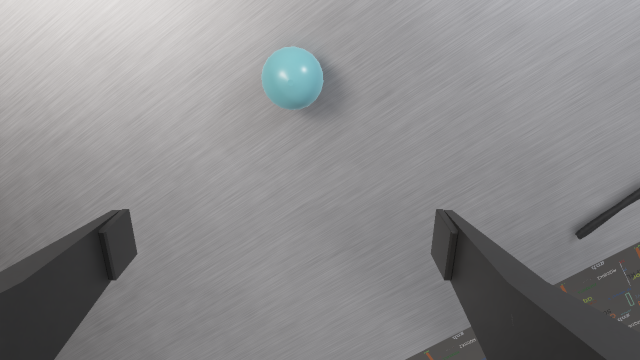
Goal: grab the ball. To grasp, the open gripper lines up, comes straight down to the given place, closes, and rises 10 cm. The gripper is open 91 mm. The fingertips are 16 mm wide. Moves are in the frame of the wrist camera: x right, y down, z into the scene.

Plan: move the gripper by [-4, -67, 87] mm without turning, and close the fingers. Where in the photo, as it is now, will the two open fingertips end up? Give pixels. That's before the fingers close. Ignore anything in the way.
[206, 83] and [378, 84]

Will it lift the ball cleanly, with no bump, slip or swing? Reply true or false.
true

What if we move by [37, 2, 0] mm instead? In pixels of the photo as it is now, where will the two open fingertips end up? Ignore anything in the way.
[254, 237] and [552, 237]

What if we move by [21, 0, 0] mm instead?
[202, 231] and [501, 231]

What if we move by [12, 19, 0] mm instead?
[174, 295] and [472, 294]

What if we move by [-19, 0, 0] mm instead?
[72, 231] and [371, 231]

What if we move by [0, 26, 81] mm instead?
[209, 260] and [387, 260]

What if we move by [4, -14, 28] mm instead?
[181, 183] and [423, 184]

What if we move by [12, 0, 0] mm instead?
[174, 231] and [472, 231]
